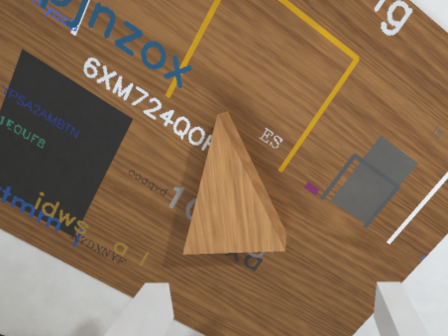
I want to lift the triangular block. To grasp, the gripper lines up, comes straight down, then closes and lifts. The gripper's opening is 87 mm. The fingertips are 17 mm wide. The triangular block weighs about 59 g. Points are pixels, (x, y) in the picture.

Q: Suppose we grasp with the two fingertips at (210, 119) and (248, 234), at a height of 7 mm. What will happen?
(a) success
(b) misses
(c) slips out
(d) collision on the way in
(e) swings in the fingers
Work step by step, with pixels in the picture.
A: Way in: a finger hits the triangular block at (254, 248).
Answer: d
